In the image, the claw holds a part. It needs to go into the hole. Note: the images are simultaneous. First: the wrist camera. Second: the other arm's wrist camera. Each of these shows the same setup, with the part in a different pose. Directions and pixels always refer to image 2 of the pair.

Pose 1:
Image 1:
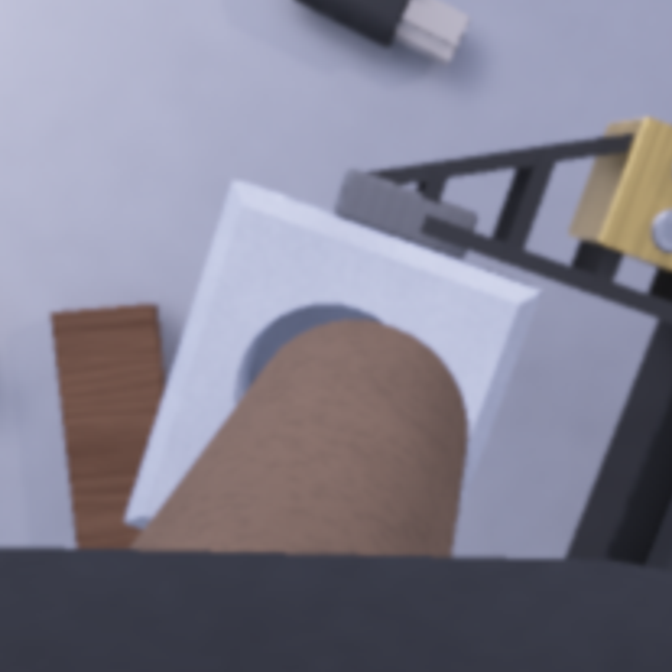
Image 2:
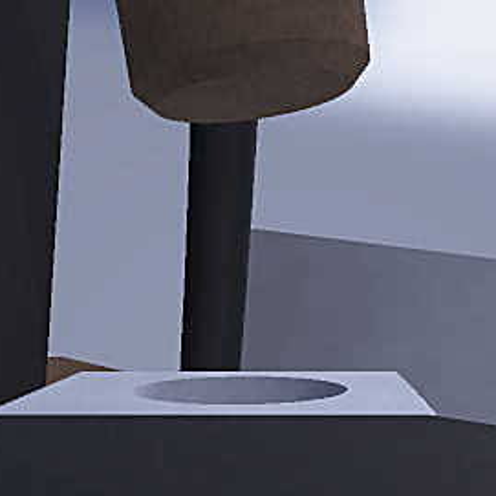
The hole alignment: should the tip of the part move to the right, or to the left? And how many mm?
Left, 2 mm

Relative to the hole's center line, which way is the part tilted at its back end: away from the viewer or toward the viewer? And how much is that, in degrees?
Away, 2°

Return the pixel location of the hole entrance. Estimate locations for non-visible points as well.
(241, 388)

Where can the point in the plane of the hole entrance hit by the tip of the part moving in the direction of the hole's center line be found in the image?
(258, 394)

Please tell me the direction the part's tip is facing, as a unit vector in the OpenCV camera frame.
[0.14, 0.97, 0.19]

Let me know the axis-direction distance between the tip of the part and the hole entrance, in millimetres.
31 mm

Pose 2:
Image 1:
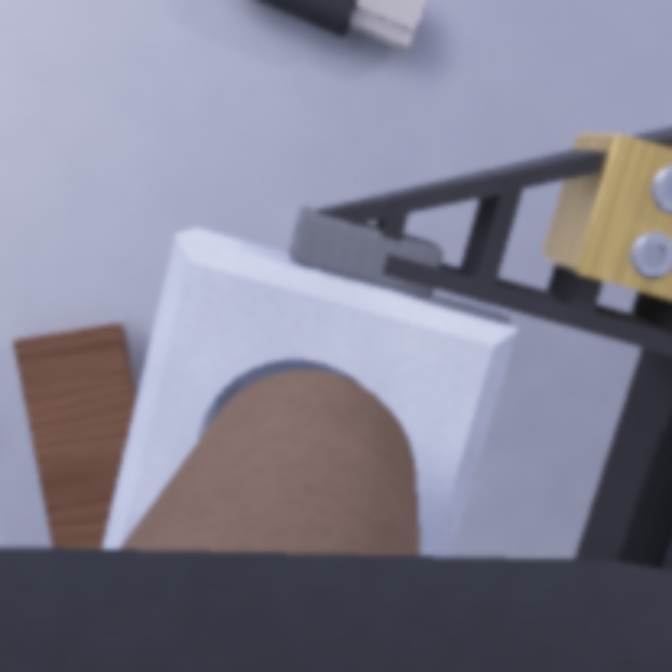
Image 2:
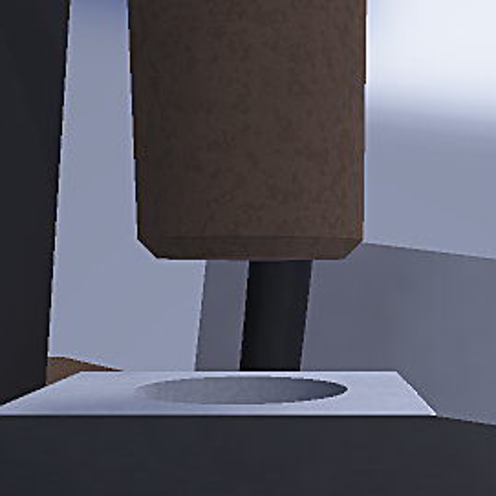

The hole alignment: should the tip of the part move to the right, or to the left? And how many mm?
Left, 1 mm

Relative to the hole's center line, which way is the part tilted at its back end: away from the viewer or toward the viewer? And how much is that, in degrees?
0°

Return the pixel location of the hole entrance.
(241, 388)

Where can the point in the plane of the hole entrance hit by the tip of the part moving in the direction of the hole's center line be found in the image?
(253, 391)

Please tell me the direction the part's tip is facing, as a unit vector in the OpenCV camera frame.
[0.00, 0.98, 0.22]

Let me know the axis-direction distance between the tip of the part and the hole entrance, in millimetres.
15 mm

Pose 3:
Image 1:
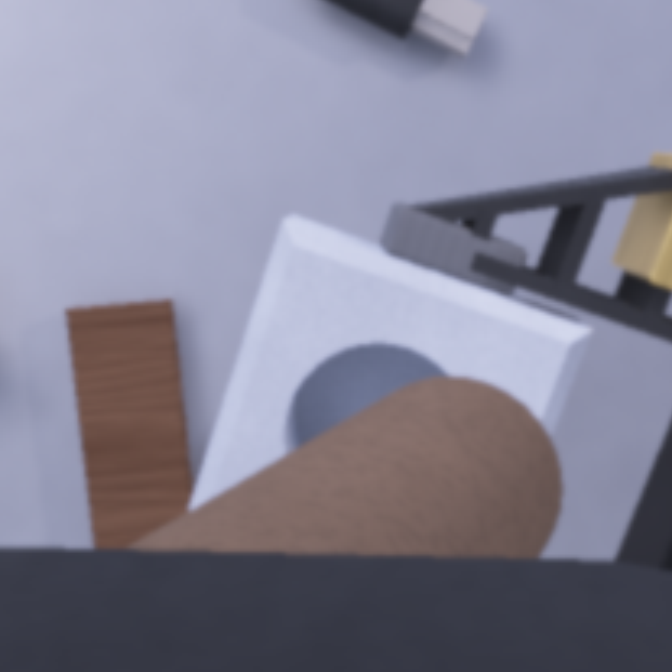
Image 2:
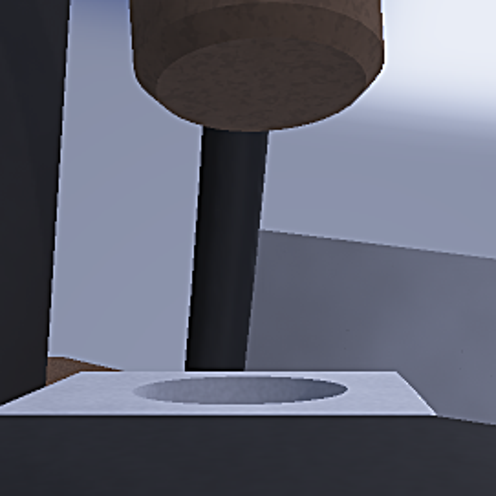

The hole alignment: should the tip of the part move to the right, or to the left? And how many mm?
Left, 3 mm

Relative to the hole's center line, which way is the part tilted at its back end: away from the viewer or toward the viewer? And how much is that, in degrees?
Away, 13°

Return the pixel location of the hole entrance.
(241, 388)

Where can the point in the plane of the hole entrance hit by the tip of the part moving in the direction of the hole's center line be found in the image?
(265, 399)

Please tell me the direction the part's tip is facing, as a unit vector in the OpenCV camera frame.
[0.07, 1.00, 0.00]

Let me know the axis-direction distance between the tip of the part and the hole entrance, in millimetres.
31 mm

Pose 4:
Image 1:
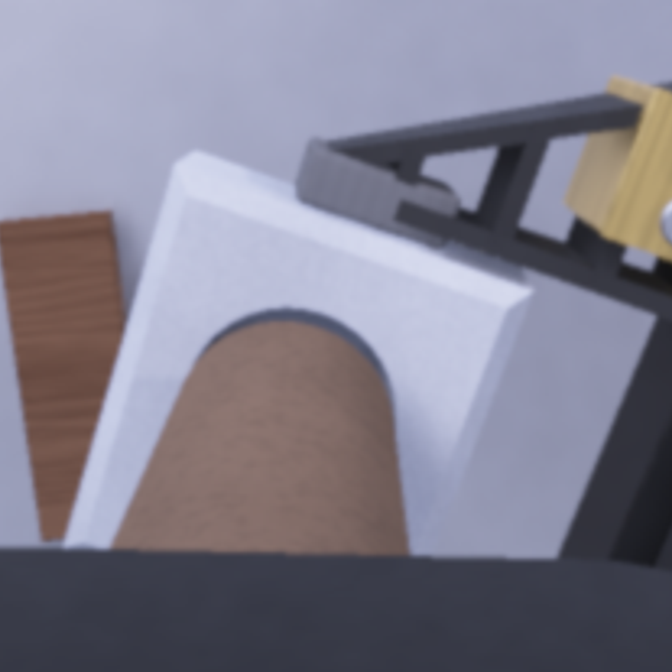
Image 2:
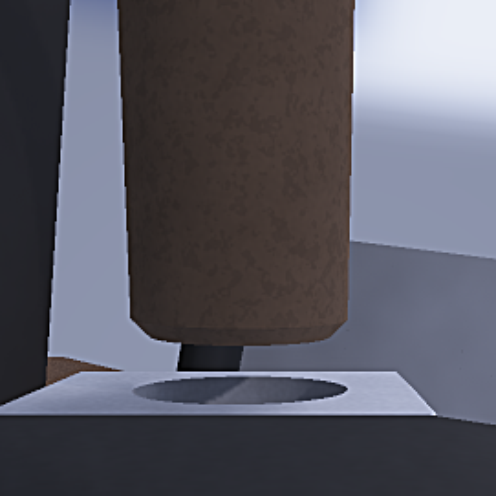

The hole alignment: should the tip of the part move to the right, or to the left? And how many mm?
0 mm

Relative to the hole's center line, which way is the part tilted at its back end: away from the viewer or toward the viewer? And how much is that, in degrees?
Toward, 2°

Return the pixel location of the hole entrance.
(241, 388)

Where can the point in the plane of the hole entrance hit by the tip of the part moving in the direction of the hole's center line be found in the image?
(241, 388)

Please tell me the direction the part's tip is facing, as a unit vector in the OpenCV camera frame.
[-0.01, 0.97, 0.25]

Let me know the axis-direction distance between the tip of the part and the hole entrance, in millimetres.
6 mm

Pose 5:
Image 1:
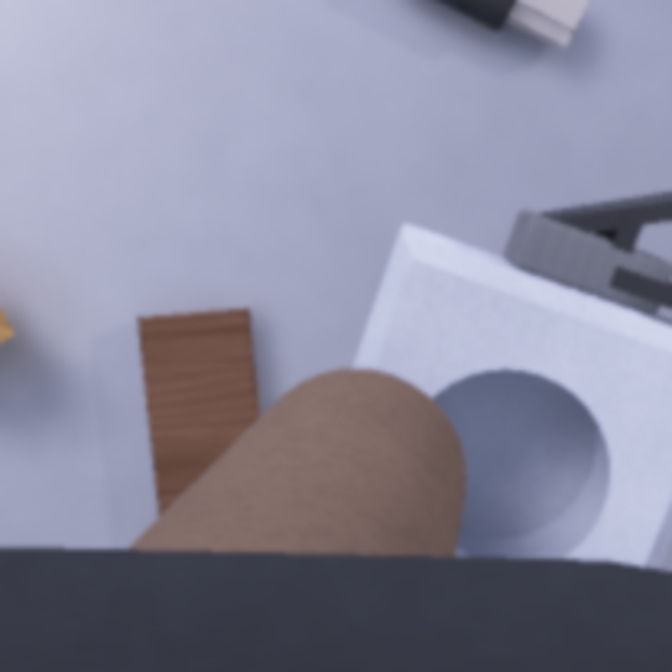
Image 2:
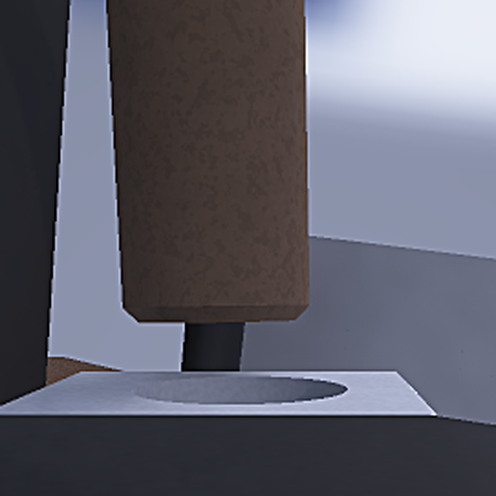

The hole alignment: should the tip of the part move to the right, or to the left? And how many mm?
Right, 3 mm

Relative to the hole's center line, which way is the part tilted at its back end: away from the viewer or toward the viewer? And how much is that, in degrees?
Away, 2°

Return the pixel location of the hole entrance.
(241, 388)

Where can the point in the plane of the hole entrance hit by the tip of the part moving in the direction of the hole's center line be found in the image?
(218, 373)

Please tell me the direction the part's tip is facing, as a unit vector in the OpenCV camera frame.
[0.02, 0.98, 0.17]

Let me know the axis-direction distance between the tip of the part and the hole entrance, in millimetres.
7 mm

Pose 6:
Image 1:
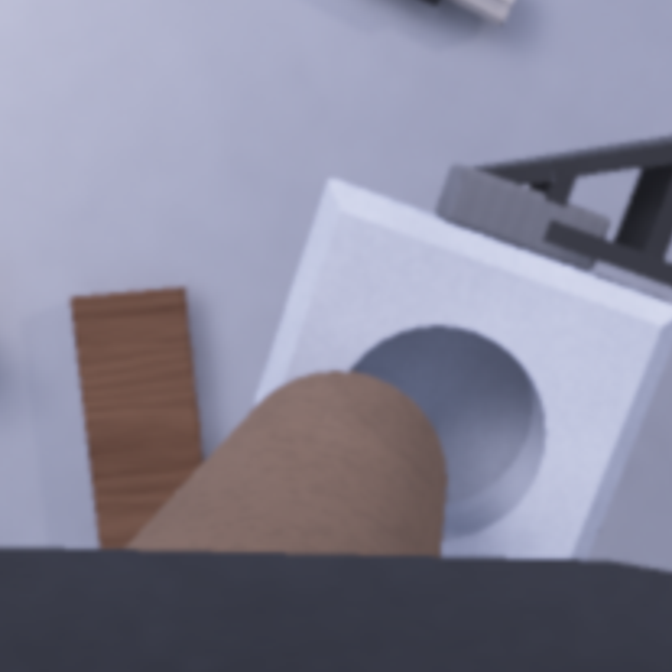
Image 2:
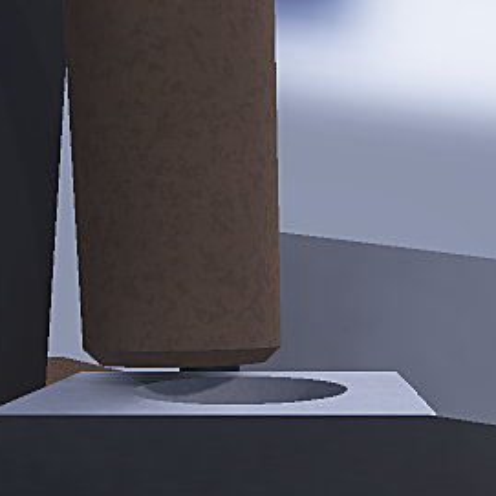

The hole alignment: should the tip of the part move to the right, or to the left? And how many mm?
Right, 7 mm

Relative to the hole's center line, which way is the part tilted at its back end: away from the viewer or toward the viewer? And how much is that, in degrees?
Away, 3°

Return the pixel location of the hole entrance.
(241, 388)

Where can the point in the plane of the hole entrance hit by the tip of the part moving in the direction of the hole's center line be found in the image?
(184, 379)

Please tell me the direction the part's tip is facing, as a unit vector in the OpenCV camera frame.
[0.01, 0.99, 0.17]

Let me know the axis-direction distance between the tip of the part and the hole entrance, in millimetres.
2 mm
